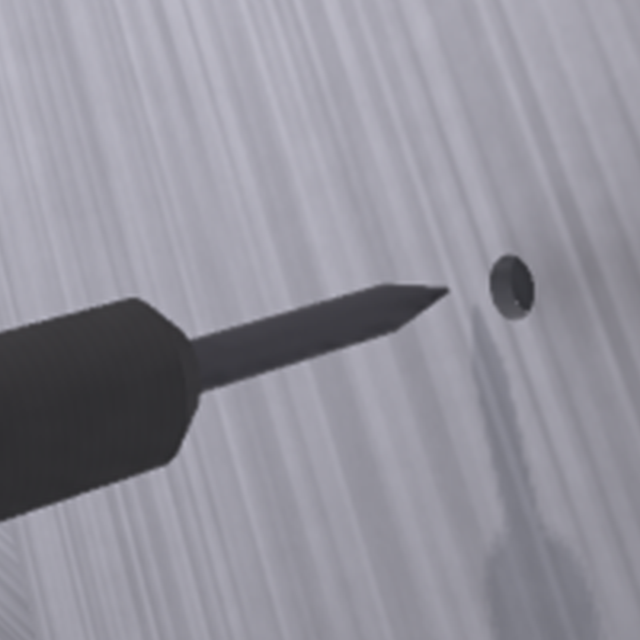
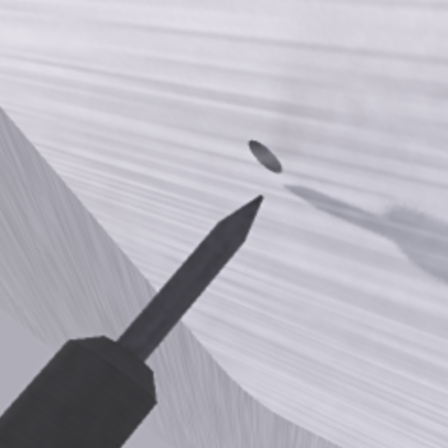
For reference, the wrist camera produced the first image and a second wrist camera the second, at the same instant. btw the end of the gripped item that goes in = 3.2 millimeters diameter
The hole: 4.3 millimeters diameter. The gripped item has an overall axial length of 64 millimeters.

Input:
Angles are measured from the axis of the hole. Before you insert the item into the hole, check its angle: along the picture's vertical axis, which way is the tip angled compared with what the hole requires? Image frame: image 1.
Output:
Up
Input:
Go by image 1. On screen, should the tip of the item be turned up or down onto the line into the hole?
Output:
down
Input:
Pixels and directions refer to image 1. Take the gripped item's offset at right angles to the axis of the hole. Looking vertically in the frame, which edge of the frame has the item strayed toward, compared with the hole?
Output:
The top edge
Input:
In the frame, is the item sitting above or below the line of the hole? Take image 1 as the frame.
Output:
Above
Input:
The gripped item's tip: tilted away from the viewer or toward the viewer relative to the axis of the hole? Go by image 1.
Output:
Toward
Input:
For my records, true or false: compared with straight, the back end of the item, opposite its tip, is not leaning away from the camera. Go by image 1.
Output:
False
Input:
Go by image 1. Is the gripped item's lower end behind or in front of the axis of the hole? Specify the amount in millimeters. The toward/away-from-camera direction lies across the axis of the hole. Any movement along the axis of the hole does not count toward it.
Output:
Behind, 4.0 mm
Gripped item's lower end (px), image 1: (447, 290)
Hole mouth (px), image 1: (511, 287)
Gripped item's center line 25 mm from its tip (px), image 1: (85, 399)
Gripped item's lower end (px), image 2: (262, 196)
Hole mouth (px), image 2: (265, 157)
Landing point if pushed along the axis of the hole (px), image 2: (275, 183)
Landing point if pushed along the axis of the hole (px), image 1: (469, 285)
